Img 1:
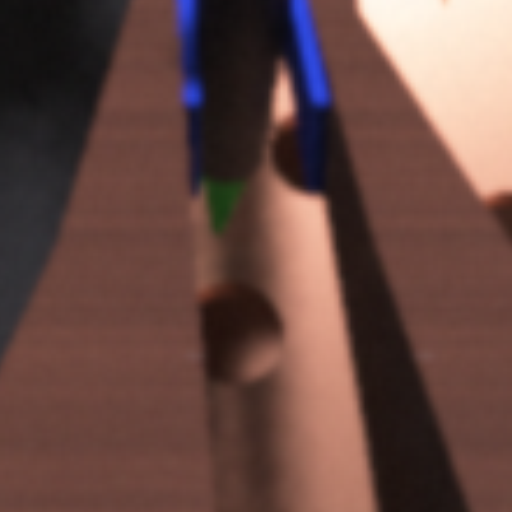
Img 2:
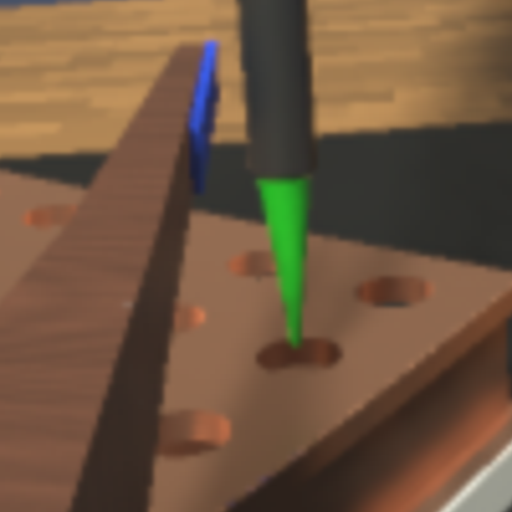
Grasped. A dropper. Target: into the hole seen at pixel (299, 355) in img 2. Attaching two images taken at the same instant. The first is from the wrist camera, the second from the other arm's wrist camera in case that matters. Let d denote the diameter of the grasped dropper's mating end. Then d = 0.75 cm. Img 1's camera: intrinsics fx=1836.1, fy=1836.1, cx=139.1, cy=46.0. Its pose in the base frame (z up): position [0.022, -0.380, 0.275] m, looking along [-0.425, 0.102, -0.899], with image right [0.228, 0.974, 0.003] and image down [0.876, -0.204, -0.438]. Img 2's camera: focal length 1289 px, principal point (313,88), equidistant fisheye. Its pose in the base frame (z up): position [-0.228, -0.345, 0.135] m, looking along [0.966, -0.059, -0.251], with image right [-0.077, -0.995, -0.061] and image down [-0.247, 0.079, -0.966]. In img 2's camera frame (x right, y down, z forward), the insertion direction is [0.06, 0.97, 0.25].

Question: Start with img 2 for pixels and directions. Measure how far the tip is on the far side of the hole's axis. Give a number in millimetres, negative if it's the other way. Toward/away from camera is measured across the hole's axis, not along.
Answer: -11.5
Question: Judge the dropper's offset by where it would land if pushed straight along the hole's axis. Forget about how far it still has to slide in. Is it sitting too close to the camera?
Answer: Yes
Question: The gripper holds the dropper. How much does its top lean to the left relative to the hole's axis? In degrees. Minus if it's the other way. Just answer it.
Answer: -0.1
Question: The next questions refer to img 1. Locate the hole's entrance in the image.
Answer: (231,332)
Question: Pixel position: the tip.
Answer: (217,229)
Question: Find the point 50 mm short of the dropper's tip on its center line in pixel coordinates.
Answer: (235,61)
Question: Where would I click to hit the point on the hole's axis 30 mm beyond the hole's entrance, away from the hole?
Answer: (243,255)
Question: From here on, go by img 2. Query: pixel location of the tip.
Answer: (296,344)
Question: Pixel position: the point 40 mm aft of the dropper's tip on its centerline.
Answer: (277,81)
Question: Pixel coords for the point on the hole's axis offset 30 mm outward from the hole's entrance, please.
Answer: (286,176)
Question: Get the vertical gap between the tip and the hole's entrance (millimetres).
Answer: 7.7 mm
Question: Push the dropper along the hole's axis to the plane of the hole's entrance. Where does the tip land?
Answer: (299,389)
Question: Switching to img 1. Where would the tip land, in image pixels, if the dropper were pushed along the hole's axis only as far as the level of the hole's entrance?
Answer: (215,249)
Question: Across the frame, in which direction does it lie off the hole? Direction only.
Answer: left
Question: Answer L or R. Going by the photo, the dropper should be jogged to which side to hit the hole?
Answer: R
